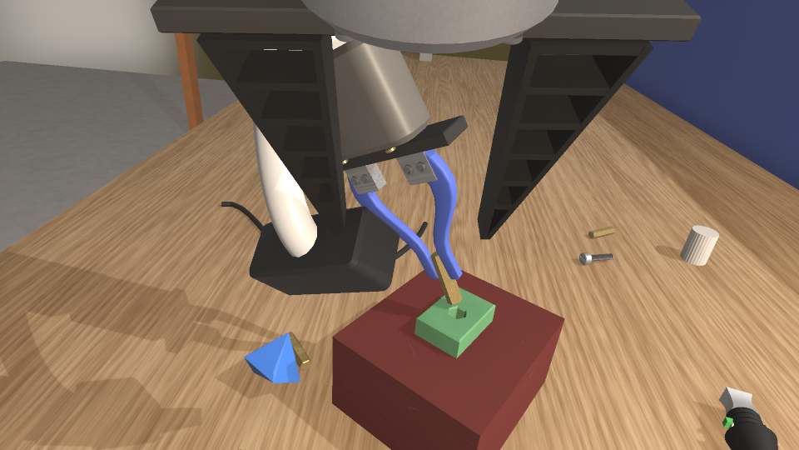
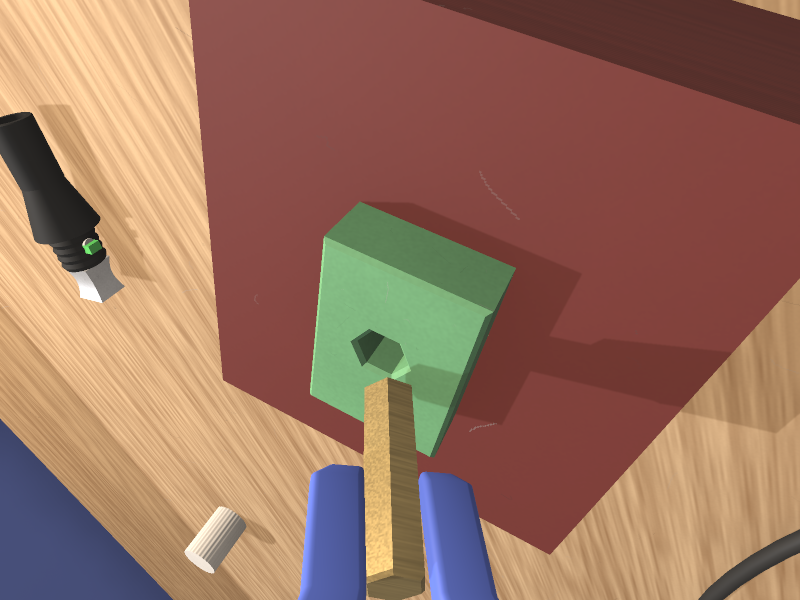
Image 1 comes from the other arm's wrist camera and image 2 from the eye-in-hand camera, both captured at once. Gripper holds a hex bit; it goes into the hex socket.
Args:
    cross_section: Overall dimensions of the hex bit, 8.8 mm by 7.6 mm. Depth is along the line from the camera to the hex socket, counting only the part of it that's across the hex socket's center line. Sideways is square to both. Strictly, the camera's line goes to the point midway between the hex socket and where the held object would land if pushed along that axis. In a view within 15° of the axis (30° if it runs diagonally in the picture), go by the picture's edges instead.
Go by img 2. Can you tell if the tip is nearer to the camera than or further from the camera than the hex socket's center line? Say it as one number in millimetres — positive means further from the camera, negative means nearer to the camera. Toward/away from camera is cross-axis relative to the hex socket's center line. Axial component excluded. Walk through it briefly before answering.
Img 2: tip at (388, 392), hex socket at (380, 355)
Img 1: tip at (455, 301), hex socket at (457, 312)
Let g be the gap along the axis, d the offset away from img 2's camera, and s the offset to the right in img 2
s ≈ 4.5 mm
In img 2 it looks 4.2 mm out along the axis: 0.79 g + 0.61 d - 0.02 s = 4.2
In img 1 it looks -2.1 mm across the axis (right is positive): 0.61 d - 0.79 s = -2.1
Solving: g = 3.6 mm, d = 2.4 mm
Answer: 2.4
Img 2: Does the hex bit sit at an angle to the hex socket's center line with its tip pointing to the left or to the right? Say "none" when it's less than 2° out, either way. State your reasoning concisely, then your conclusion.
Tip at (388, 392)
30 mm back along its center line: (394, 582)
If it were straight, that would be at (284, 558)
The difference has a component of 103.8 px to the right
At about 8.09 px/mm, that's 103.8 / 8.09 = 12.8 mm
Its tail end leans asin(12.8 / 30) = 25° that way, so its tip points to the left
Answer: left
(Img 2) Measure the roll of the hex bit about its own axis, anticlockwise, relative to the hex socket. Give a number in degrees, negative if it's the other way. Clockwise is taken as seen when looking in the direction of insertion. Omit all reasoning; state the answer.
-18
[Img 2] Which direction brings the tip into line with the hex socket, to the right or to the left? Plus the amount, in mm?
4.5 mm left
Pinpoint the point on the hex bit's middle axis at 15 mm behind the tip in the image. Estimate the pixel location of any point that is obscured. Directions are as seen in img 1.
(446, 278)
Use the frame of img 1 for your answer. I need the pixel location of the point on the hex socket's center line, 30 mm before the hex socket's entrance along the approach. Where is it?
(464, 267)
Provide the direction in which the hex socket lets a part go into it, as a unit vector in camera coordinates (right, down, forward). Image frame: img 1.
[-0.07, 0.87, 0.48]
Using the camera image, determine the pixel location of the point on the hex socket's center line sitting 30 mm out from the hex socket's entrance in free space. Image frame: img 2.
(275, 508)
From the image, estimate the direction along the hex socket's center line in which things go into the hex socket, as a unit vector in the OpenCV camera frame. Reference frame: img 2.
[0.43, -0.57, 0.70]
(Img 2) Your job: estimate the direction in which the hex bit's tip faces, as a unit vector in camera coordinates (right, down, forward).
[-0.04, -0.64, 0.77]
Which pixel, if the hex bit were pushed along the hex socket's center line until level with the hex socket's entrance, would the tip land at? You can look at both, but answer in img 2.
(398, 377)
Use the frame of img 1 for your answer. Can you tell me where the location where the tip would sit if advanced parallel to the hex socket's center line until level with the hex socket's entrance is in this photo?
(454, 306)
